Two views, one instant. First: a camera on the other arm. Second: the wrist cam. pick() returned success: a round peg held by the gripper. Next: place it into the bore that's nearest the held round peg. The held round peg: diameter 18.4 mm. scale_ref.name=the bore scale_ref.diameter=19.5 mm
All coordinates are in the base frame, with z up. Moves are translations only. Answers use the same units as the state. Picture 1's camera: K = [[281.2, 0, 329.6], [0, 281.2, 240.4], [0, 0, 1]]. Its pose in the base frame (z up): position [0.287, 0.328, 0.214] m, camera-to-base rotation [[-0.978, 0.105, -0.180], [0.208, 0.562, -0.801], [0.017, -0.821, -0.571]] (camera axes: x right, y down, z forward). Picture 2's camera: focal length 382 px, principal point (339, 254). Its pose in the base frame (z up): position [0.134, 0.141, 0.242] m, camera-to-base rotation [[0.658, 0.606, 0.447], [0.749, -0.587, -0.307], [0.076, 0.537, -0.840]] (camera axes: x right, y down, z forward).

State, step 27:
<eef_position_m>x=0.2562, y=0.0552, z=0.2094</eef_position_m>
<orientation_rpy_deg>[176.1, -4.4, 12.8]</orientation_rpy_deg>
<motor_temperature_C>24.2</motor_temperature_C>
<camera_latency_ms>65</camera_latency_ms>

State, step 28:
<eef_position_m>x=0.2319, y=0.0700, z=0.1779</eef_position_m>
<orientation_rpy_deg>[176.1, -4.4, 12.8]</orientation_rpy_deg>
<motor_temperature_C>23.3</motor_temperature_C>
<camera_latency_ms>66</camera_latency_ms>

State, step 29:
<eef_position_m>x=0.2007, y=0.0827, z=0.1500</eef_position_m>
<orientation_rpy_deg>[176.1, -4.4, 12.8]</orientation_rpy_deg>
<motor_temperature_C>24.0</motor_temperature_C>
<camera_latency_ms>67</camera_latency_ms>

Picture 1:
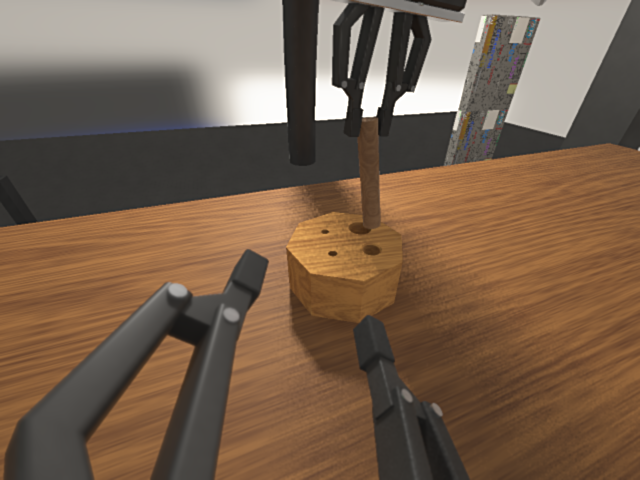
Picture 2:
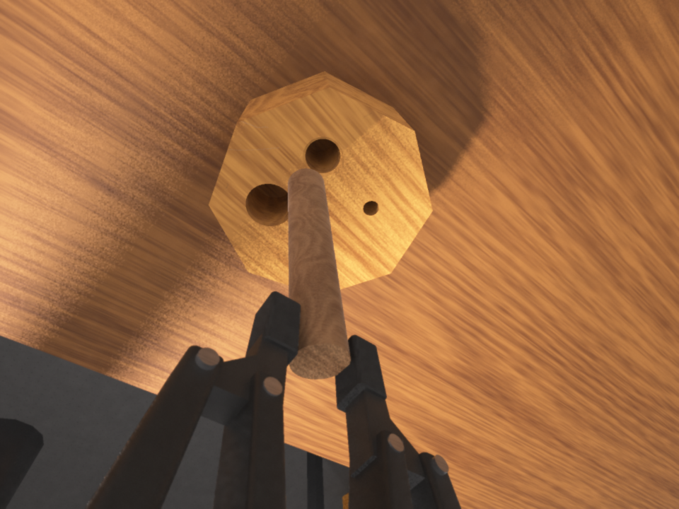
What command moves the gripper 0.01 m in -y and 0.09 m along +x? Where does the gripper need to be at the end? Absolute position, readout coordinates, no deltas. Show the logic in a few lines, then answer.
Now at x=0.2007, y=0.0827, z=0.1500
Move by x=0.0900, y=-0.0100, z=0.0000
x: 0.2007 + 0.0900 = 0.2907
y: 0.0827 - 0.0100 = 0.0727
z: 0.1500 + 0.0000 = 0.1500
=> x=0.2907, y=0.0727, z=0.1500
